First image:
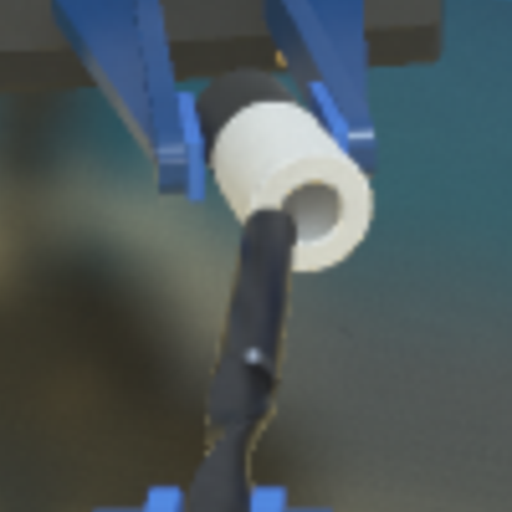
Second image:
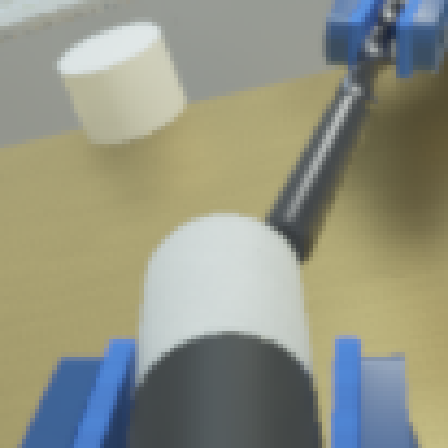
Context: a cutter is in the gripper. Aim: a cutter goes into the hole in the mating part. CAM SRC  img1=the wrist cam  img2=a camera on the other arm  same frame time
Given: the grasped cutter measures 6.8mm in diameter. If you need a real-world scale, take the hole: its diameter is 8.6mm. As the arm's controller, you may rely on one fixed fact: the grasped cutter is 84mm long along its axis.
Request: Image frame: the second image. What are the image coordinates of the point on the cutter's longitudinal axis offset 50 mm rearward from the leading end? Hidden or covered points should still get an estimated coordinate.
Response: (364, 83)
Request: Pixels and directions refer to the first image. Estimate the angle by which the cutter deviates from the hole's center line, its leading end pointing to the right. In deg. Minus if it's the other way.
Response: 18
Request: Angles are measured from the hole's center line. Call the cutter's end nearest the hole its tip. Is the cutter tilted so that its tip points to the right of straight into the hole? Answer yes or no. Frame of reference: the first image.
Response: yes
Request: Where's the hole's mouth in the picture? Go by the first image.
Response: (311, 213)
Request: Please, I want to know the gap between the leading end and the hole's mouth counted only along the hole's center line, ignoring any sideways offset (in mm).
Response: 5.0 mm
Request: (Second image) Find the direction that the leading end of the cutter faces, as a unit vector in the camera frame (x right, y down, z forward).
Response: [-0.19, 0.32, -0.93]
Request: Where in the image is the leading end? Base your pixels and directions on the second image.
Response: (282, 247)
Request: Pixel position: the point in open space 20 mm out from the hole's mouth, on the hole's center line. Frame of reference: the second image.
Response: (221, 197)
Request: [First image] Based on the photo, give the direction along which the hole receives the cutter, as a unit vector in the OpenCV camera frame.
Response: [-0.30, -0.29, 0.91]
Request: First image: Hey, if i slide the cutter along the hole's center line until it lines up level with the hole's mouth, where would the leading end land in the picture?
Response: (260, 214)
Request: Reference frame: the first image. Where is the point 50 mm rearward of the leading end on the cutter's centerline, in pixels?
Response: (234, 453)
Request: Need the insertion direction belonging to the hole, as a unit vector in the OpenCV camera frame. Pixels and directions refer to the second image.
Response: [0.13, 0.31, -0.94]
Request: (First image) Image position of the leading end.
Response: (270, 229)
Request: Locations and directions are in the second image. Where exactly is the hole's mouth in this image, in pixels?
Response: (223, 282)
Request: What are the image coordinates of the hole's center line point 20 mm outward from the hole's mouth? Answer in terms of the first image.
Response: (359, 278)
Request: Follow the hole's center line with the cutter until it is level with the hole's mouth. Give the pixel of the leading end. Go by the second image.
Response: (285, 270)
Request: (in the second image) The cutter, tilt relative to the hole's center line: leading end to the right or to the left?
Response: Left
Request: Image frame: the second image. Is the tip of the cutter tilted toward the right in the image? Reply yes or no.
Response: no
